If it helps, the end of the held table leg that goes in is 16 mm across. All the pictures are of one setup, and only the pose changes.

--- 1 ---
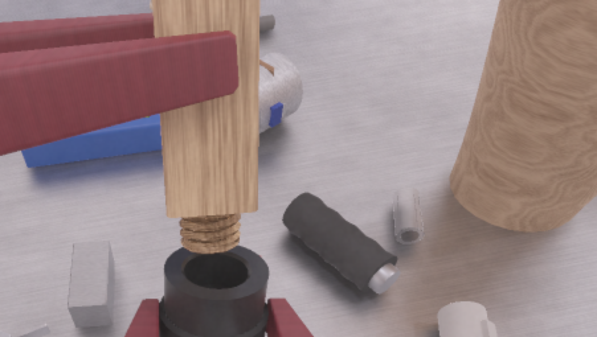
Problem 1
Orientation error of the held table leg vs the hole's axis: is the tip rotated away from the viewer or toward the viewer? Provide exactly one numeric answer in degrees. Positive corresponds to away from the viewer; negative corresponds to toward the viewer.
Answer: -7

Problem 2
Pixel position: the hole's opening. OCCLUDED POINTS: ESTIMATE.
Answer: [216, 268]

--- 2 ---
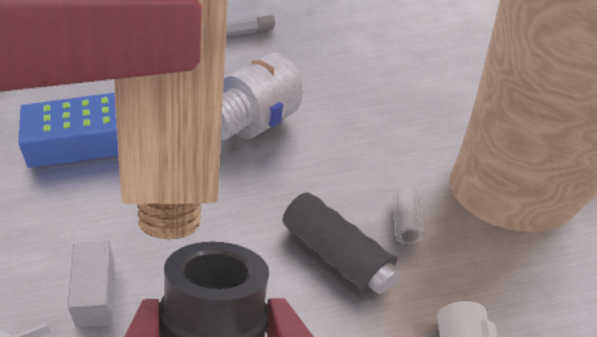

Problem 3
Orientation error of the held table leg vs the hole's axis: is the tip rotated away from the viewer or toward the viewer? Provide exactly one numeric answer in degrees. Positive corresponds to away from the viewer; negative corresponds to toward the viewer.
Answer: 2

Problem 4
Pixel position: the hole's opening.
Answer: [216, 268]

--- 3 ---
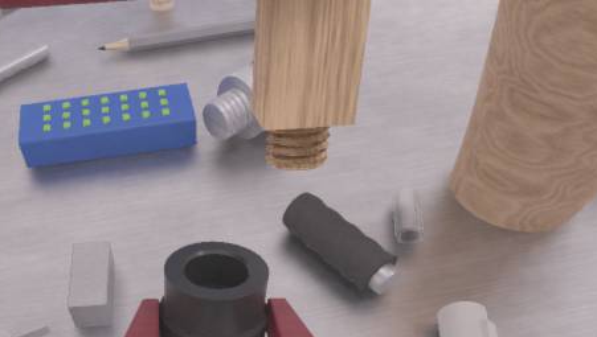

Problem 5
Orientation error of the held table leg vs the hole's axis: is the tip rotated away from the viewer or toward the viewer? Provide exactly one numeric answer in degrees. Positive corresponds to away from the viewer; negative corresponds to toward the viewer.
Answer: -3

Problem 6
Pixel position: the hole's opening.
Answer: [216, 268]

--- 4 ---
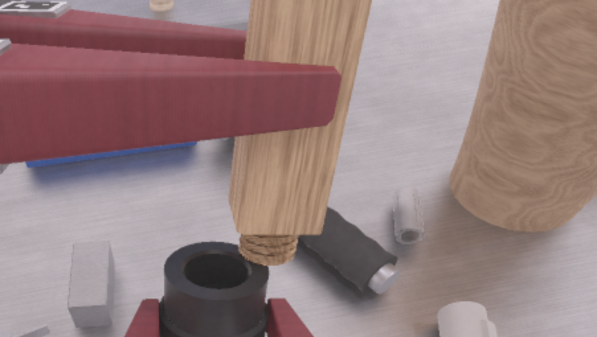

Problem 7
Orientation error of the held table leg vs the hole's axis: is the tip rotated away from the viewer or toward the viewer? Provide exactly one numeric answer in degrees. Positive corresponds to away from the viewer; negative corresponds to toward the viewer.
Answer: -1

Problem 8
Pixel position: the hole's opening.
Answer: [216, 268]

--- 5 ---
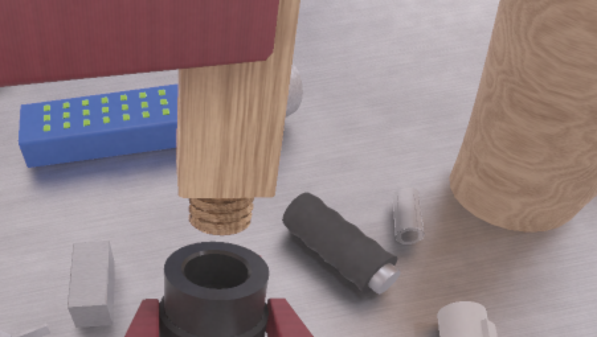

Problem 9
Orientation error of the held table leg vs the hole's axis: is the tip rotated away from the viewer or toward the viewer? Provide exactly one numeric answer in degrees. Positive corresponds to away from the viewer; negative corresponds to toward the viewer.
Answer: 0

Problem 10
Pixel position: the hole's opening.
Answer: [216, 268]

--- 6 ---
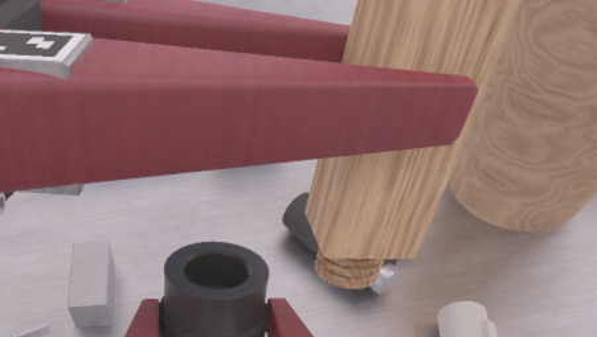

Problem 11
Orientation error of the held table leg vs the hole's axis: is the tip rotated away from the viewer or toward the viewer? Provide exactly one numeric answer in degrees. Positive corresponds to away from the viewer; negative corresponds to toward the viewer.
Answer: 2

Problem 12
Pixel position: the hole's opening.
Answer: [216, 268]

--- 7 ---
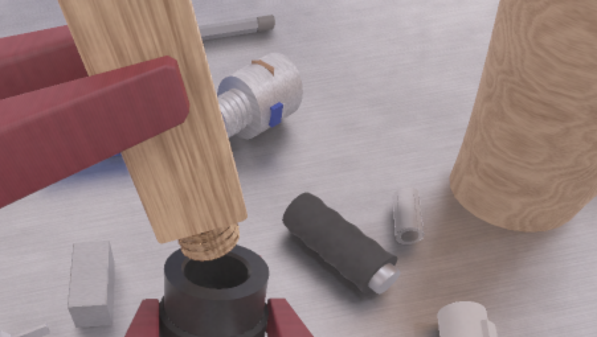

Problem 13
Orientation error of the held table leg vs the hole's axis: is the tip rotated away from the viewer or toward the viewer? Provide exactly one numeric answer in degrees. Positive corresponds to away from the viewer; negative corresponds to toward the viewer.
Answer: 10

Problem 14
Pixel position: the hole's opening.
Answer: [216, 268]

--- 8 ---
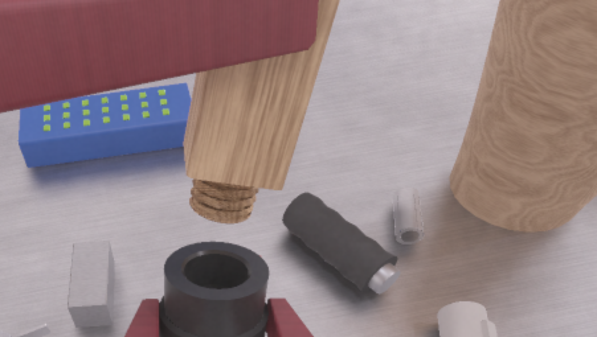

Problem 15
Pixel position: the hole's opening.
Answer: [216, 268]
